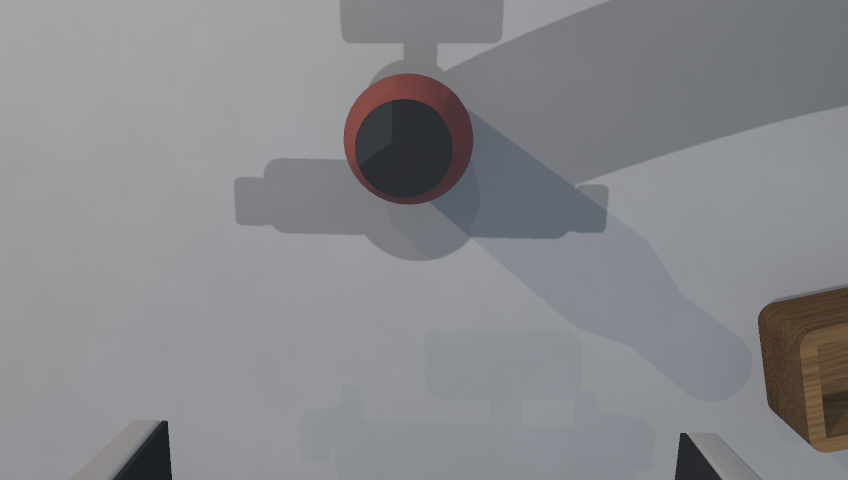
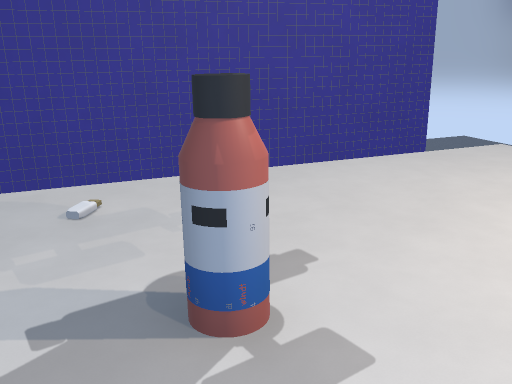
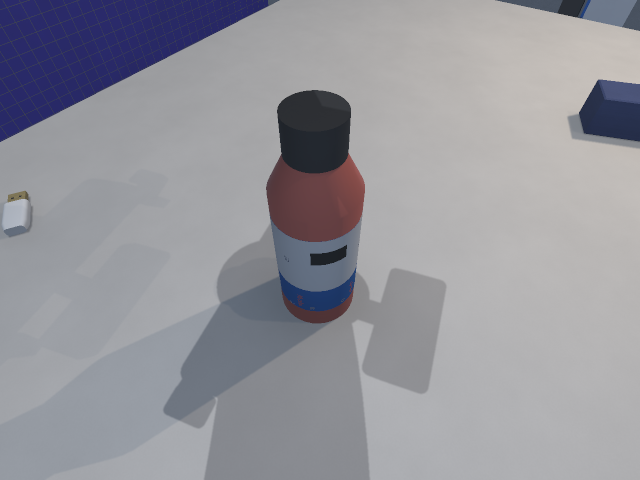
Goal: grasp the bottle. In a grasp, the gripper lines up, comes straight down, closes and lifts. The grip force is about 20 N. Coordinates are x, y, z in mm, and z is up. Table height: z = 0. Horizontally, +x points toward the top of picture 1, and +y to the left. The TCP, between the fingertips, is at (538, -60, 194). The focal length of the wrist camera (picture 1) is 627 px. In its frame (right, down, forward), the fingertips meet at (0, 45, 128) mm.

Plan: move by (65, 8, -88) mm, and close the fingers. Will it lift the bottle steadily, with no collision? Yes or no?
Yes
